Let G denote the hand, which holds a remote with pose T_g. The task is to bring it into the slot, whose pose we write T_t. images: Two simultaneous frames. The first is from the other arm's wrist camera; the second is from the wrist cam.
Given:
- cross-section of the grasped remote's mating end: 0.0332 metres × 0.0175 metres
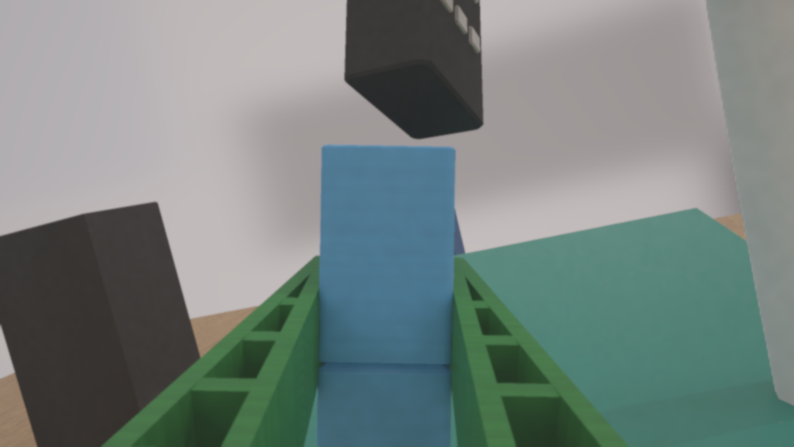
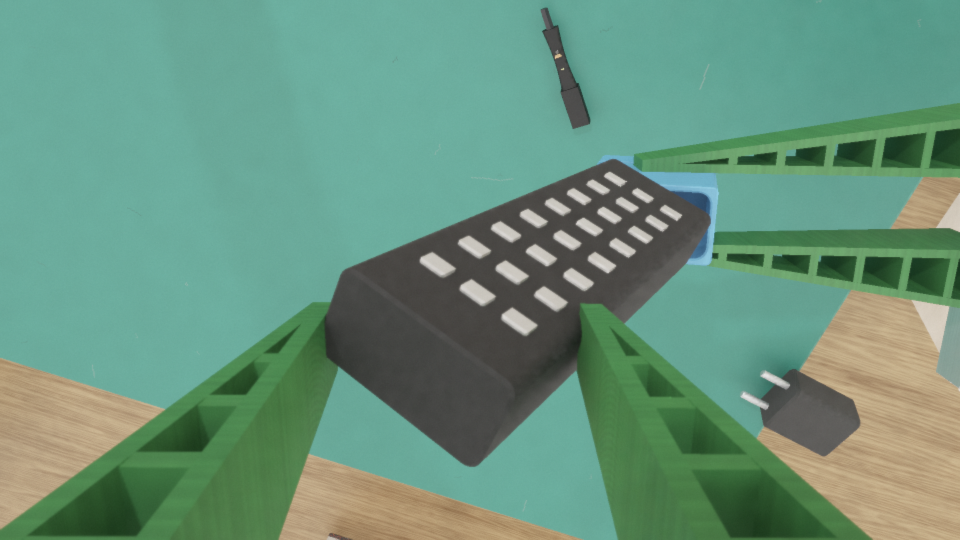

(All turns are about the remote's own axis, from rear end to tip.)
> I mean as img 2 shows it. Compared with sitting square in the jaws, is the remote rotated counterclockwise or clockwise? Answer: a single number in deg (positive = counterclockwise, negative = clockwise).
-24.5
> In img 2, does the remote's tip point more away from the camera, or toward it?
Away
